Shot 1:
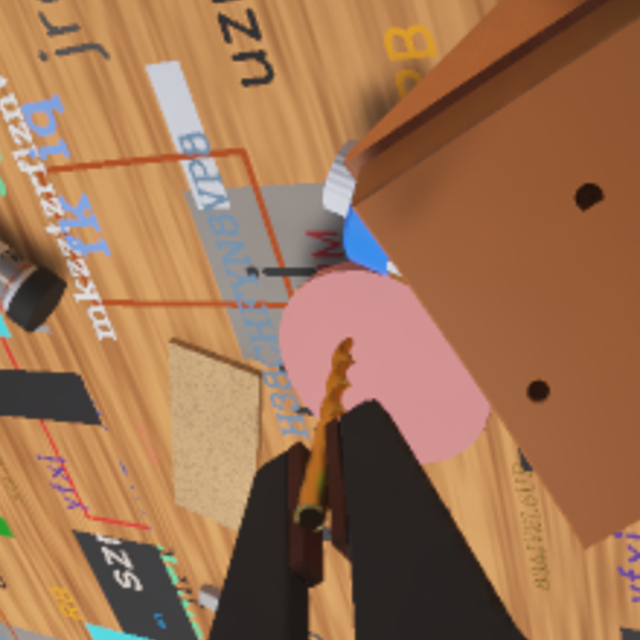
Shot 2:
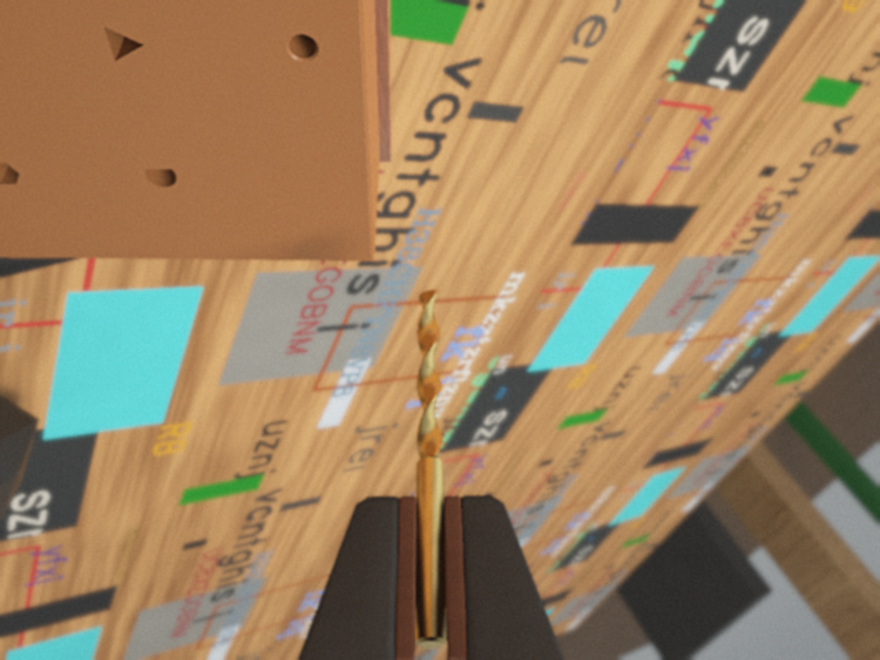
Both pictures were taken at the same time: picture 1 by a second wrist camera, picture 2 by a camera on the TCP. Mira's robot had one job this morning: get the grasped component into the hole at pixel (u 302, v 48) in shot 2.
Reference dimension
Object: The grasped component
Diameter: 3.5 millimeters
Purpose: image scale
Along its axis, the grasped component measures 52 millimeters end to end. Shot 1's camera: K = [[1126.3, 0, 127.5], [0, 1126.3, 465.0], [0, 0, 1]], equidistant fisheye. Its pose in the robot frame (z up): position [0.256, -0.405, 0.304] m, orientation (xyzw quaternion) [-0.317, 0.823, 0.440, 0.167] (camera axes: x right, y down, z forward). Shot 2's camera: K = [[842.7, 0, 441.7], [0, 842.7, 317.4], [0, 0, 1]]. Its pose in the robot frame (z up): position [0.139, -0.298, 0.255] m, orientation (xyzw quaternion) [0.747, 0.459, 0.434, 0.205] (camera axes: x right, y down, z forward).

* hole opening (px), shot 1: (538, 391)
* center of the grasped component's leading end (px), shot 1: (346, 347)
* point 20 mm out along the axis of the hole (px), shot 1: (548, 443)
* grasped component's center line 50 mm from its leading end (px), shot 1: (312, 510)
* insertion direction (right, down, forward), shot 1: [0.25, -0.45, 0.86]
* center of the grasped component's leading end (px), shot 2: (428, 293)
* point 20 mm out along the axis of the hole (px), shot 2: (288, 144)
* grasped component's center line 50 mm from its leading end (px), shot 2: (430, 628)
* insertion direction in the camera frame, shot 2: [-0.01, -0.78, 0.62]
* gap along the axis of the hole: 18.9 mm
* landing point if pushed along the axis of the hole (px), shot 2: (428, 206)
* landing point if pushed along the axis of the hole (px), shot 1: (354, 306)

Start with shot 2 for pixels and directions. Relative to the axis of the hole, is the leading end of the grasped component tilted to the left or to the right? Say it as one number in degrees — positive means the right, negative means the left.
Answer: 0

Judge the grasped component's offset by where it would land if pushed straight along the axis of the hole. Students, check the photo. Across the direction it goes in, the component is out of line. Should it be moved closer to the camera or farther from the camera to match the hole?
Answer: Closer

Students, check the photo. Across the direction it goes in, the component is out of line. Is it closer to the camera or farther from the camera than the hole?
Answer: Farther

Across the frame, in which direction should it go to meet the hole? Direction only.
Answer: left

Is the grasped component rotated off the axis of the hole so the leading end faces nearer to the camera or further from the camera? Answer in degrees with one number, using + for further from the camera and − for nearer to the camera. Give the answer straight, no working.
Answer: 0

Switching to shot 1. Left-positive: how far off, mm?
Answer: 30.6 mm
